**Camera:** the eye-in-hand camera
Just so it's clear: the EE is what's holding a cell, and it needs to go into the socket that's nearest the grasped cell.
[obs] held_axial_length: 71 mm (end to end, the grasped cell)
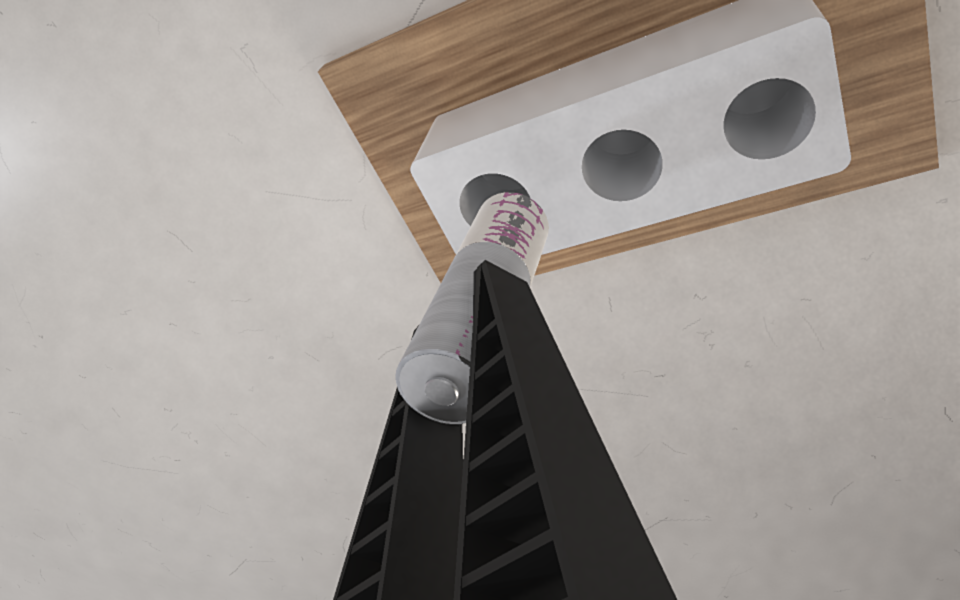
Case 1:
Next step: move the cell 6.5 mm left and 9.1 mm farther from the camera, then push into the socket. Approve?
No. Tilt the cell's rear end 5 degrees right, pivoting on its tip. Then make that move, and slide it straight in.
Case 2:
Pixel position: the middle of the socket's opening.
(495, 206)
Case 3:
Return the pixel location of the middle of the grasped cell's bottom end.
(512, 224)
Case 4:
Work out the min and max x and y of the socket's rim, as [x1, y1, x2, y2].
[459, 173, 532, 237]
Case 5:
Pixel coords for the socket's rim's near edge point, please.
(503, 174)
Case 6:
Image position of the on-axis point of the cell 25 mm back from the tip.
(492, 271)
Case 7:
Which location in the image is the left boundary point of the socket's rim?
(459, 197)
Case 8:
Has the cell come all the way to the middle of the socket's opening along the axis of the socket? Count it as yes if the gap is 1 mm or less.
No
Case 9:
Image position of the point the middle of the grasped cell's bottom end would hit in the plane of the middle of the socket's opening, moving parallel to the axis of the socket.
(521, 187)
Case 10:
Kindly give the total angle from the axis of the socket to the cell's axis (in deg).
5
